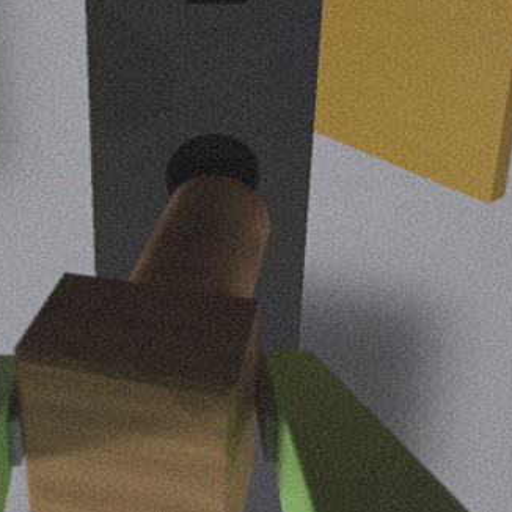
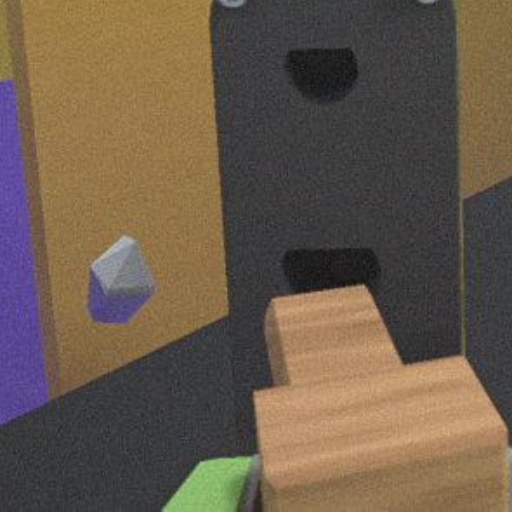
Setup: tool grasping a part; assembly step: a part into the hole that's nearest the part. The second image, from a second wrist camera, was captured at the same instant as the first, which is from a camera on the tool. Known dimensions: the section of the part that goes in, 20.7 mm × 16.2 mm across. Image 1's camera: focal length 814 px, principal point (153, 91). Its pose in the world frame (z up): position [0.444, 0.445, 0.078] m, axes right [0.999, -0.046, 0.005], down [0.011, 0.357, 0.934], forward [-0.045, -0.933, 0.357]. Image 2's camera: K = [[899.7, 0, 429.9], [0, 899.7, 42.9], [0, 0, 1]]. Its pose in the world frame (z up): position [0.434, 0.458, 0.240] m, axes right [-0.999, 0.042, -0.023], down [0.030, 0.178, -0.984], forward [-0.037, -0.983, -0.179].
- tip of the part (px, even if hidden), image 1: (218, 219)
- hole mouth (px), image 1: (213, 177)
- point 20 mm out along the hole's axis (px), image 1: (219, 223)
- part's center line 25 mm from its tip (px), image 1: (190, 290)
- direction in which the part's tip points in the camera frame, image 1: [0.26, -0.35, 0.90]
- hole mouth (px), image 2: (330, 276)
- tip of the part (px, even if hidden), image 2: (319, 319)
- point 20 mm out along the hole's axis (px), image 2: (318, 323)
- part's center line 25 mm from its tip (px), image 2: (342, 390)
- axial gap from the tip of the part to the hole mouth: 18.3 mm
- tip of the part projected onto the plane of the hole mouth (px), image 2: (330, 276)
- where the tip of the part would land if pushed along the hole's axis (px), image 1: (212, 177)
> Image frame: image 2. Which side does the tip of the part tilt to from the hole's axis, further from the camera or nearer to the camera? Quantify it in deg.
further, 4°
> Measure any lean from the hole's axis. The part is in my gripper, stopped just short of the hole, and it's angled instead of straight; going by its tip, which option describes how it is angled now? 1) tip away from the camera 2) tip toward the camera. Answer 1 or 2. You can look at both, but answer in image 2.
1
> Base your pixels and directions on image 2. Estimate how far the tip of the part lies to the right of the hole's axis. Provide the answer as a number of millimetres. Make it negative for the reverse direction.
0.1
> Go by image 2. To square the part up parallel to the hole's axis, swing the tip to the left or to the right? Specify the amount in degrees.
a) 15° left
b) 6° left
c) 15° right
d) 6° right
c
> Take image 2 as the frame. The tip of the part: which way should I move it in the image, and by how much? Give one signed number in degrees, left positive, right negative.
-15°
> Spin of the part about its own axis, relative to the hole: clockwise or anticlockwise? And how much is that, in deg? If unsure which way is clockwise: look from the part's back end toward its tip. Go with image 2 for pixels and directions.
anticlockwise, 1°
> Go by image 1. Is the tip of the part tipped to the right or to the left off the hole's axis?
right
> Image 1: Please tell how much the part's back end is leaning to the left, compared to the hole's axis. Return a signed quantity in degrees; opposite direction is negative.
15
